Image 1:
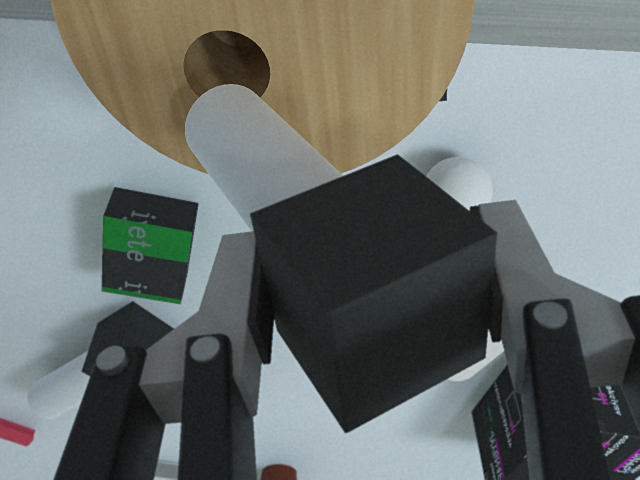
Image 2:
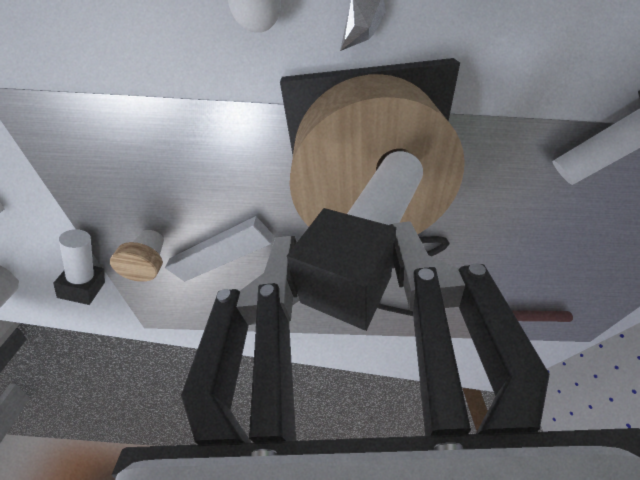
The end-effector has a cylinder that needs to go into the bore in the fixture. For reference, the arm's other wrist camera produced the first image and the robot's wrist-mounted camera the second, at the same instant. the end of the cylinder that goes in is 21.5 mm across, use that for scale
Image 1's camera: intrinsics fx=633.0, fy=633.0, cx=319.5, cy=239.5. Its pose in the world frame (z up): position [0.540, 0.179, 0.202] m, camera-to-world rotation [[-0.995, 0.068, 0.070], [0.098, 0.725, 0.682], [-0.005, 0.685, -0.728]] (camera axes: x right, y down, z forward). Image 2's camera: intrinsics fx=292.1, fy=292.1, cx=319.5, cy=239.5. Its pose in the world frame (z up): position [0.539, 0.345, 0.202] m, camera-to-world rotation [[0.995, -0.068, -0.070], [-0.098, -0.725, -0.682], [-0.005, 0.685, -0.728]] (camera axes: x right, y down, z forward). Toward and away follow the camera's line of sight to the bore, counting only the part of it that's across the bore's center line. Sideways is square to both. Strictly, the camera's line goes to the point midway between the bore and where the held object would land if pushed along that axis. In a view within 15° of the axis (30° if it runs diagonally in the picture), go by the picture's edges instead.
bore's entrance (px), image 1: (227, 71)
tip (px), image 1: (226, 125)
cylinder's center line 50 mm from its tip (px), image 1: (319, 229)
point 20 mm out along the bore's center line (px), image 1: (217, 112)
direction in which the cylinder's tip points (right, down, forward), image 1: [-0.47, -0.53, 0.71]
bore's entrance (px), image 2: (395, 166)
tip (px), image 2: (401, 170)
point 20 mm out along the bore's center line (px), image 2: (402, 186)
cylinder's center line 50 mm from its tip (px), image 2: (364, 234)
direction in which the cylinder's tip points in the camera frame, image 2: [0.48, -0.67, 0.57]
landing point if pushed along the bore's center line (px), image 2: (396, 156)
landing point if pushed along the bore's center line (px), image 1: (233, 93)
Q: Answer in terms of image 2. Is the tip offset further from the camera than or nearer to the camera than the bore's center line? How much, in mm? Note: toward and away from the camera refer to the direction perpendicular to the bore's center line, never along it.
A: nearer, 6 mm
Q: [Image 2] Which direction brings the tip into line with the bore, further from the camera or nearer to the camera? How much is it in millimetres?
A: further, 6 mm
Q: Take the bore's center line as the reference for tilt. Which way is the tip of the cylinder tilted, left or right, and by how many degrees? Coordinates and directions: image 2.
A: Right, 28 degrees
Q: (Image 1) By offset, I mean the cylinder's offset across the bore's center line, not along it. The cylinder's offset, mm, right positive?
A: 3 mm
